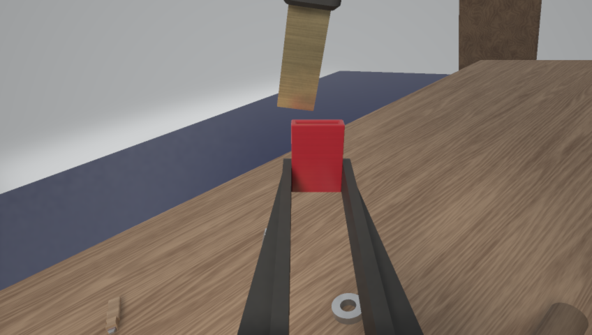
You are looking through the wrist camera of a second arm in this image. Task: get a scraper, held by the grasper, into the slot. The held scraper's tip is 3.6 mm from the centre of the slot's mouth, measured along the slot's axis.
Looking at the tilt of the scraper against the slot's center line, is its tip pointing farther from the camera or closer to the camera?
farther

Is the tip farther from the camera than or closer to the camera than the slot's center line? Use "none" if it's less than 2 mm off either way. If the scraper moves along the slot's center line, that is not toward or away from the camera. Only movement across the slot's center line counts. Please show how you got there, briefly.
Tip at (295, 108), slot at (317, 122)
Gap along the axis ≈ 3.6 mm
Pushed straight in, it lands at (295, 116)
Its miss has a component of 5.8 px farther from the camera
Scale that way ≈ 0.68 px/mm
Offset = 5.8 / 0.68 = 8.5 mm
Answer: farther

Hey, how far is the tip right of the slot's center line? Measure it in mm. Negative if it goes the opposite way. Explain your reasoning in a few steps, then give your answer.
Tip at (295, 108), slot at (317, 122)
Gap along the axis ≈ 3.6 mm
Pushed straight in, it lands at (295, 116)
Its miss has a component of 22.5 px left
Scale that way ≈ 2.3 px/mm
Offset = 22.5 / 2.3 = 9.8 mm
Answer: -9.8

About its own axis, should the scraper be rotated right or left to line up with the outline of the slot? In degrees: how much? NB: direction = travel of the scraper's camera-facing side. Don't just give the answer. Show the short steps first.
Across its tip, its midline runs from (277, 106) to (313, 110)
Matched to the slot, that would run from (277, 106) to (313, 110)
So it's rolled about 0°
Answer: 0°

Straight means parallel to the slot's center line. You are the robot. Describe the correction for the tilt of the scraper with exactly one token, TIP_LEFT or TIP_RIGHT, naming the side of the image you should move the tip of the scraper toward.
TIP_RIGHT

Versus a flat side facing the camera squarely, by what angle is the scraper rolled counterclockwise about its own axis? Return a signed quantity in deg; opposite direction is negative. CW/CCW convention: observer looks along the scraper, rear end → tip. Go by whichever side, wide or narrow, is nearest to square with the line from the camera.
3

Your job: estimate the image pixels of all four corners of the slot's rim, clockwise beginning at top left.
(296, 120), (338, 120), (338, 123), (296, 123)

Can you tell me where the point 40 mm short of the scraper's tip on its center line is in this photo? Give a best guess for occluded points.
(308, 13)

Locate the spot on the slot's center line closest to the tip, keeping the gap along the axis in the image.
(317, 113)
